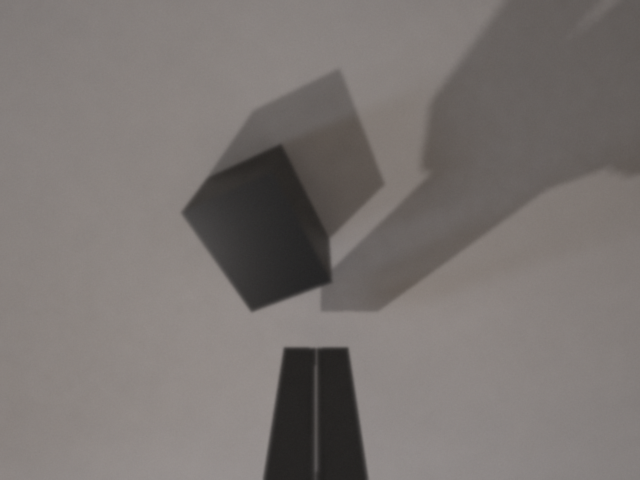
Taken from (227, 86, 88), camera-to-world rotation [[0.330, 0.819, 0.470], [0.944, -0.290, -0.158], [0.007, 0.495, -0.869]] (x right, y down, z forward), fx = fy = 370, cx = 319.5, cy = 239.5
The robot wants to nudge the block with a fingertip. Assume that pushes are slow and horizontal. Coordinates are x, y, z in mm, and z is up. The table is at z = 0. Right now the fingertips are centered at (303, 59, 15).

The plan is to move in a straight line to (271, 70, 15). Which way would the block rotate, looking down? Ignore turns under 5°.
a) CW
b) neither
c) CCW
c

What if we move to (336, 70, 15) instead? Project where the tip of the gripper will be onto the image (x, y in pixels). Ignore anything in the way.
(384, 423)

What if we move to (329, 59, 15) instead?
(343, 417)

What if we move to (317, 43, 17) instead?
(281, 410)

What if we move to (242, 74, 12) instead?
(281, 130)

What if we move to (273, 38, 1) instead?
(209, 270)
